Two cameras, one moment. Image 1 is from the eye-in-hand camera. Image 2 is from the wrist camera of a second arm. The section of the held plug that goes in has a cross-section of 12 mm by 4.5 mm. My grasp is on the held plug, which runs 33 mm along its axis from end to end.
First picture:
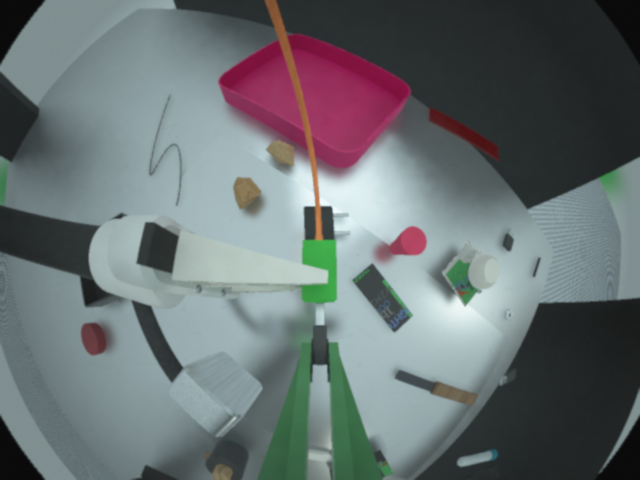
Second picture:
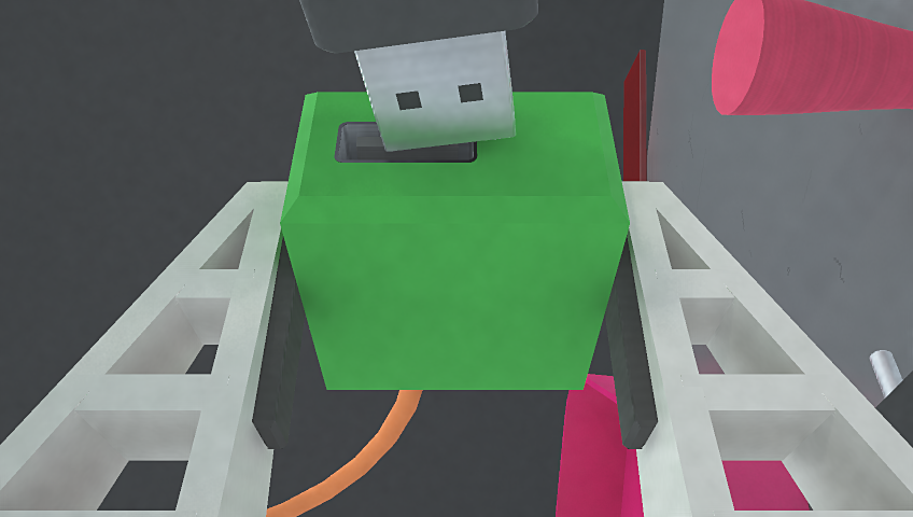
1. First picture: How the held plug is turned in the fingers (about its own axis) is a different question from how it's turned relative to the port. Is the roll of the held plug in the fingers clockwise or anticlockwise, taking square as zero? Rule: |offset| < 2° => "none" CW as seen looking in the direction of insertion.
none
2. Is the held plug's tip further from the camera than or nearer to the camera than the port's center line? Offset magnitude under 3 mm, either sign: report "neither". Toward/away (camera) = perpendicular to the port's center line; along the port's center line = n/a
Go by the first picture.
Further
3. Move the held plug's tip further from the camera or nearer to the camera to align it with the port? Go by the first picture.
Nearer
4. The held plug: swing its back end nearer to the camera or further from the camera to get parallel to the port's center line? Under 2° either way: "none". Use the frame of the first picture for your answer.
Further
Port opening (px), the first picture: [319, 302]
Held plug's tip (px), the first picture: [320, 304]
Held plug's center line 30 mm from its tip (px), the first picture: [319, 358]
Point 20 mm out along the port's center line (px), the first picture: [319, 339]
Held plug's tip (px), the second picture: [450, 129]
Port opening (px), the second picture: [406, 141]
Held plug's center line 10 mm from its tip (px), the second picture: [431, 37]
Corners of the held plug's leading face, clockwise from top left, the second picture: [388, 121], [513, 105], [516, 138], [385, 153]
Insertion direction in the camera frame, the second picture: [0.00, 0.62, 0.78]
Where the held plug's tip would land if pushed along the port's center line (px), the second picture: [450, 138]
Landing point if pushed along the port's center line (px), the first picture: [320, 302]
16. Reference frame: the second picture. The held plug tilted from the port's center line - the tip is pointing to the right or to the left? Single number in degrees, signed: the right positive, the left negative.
9
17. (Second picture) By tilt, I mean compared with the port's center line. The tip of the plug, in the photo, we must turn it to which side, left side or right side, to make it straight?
left
